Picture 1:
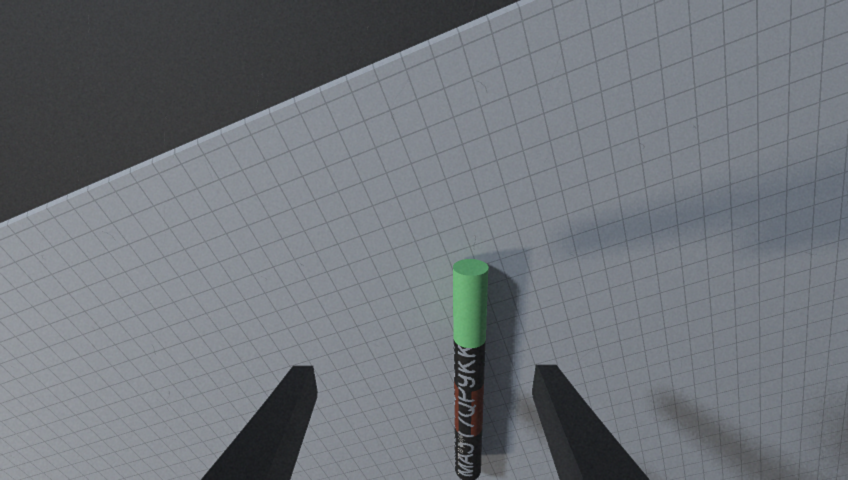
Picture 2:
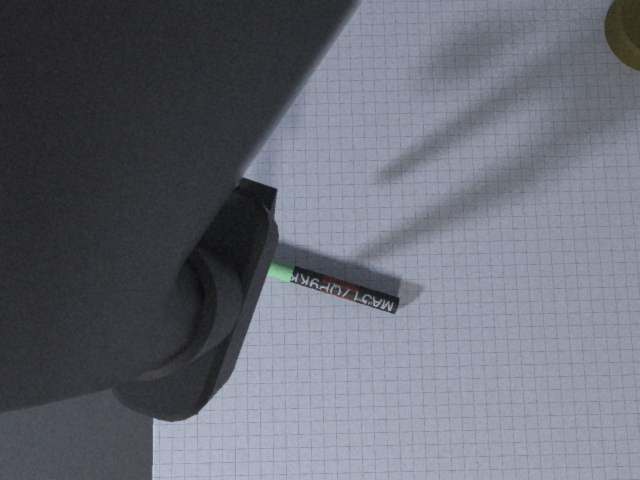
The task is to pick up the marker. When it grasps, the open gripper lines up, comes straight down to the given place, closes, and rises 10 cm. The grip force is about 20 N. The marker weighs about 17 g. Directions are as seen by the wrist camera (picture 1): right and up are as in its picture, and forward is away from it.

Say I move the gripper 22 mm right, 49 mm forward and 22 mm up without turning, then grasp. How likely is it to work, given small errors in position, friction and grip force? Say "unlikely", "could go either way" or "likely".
could go either way

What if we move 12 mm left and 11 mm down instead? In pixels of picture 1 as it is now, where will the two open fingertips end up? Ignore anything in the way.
[281, 410] and [499, 409]

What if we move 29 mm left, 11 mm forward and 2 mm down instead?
[246, 372] and [446, 371]
